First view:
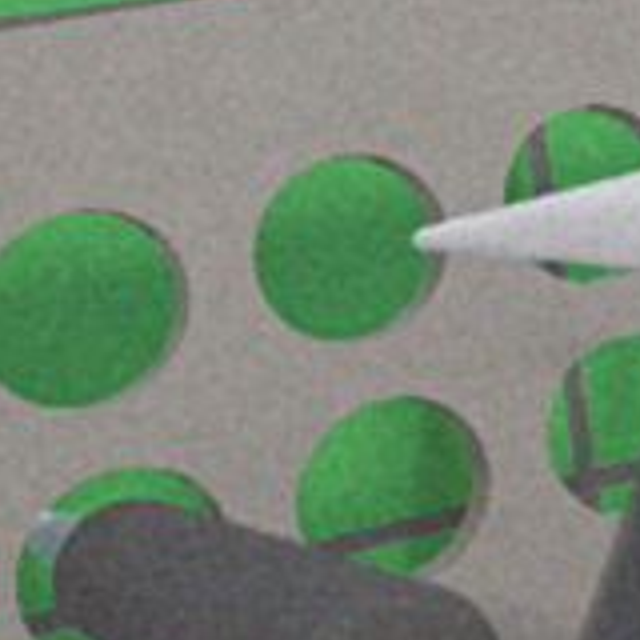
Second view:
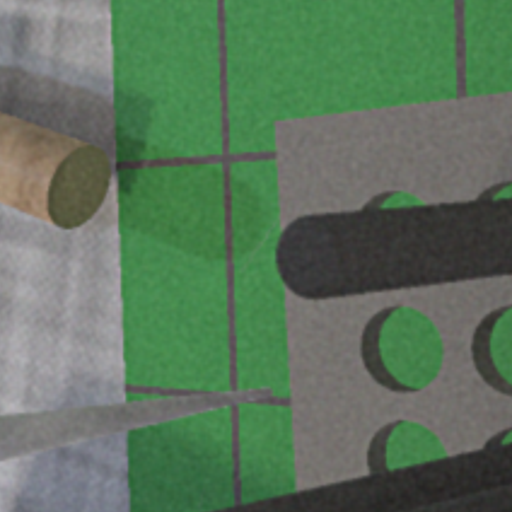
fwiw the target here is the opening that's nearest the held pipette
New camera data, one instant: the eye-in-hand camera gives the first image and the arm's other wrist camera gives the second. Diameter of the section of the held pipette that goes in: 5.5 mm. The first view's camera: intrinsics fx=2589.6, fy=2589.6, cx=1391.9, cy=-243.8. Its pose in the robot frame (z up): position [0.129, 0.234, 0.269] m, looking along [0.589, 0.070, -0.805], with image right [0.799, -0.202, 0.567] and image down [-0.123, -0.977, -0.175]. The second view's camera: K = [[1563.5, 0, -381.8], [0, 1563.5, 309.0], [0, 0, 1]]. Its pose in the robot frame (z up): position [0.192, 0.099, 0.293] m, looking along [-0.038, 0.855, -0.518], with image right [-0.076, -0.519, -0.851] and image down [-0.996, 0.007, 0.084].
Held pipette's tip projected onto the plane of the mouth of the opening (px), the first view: (307, 250)
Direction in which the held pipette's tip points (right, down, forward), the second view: [0.85, -0.08, 0.52]
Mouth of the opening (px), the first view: (352, 247)
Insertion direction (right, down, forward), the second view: [0.85, -0.08, 0.52]
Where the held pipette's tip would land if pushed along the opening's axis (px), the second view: (398, 368)
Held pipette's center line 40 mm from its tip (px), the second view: (50, 429)
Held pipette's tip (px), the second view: (269, 391)
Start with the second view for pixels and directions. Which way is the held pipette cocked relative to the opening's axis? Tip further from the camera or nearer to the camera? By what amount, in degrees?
0°
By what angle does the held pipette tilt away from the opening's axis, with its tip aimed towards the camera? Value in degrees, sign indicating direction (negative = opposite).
0
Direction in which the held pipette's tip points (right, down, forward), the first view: [-0.57, 0.17, 0.80]
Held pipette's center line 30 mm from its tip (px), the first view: (598, 224)
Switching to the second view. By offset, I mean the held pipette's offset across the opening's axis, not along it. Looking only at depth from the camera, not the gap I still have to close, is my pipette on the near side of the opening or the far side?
It's on the far side.
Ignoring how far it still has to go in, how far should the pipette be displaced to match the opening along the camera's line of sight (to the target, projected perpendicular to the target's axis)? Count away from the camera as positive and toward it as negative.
-1 mm
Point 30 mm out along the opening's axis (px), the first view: (484, 236)
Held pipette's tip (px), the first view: (424, 239)
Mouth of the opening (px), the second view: (400, 349)
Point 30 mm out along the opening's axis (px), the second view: (262, 372)
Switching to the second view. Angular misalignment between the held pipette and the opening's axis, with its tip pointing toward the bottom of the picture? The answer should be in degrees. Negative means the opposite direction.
0
